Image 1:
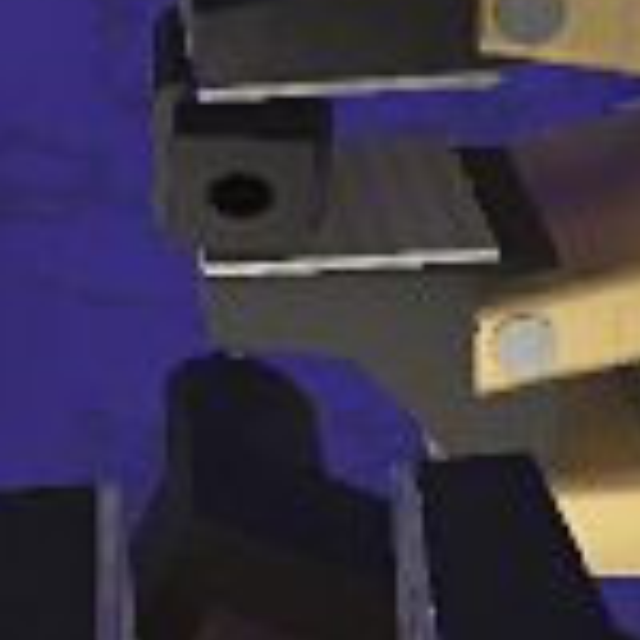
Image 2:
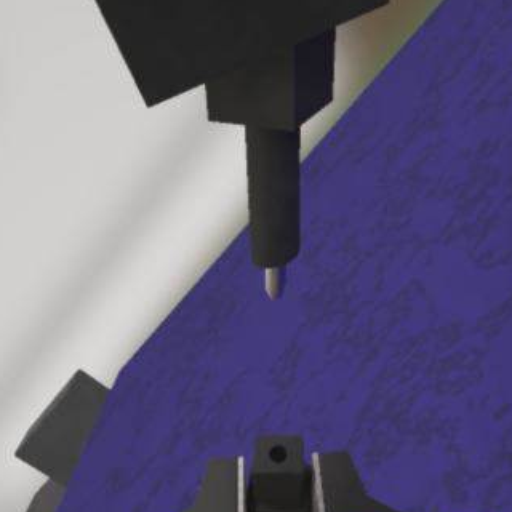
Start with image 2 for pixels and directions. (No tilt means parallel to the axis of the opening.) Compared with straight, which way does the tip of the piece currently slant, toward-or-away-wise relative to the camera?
Away from the camera

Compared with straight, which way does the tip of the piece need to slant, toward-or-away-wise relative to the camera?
Toward the camera

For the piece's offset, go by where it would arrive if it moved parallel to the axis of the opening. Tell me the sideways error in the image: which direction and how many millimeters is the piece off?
Right, 0.7 mm

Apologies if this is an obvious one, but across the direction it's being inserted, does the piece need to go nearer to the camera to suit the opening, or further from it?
nearer

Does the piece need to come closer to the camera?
Yes.

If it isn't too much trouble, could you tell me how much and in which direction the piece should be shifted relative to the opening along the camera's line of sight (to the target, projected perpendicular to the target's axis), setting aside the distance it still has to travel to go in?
0.9 mm toward the camera

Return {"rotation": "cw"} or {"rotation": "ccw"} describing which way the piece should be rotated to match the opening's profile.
{"rotation": "ccw"}
